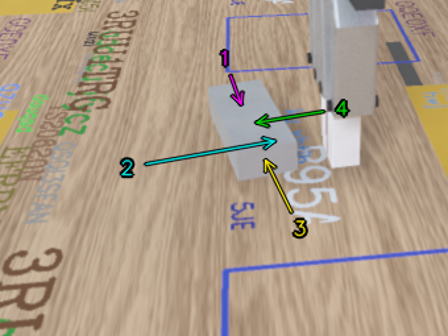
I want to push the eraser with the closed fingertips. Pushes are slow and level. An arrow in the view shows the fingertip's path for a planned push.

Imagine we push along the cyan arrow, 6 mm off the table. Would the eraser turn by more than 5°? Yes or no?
Yes

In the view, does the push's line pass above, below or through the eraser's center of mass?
Below it

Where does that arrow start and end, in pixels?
From [145, 164] to [274, 141]
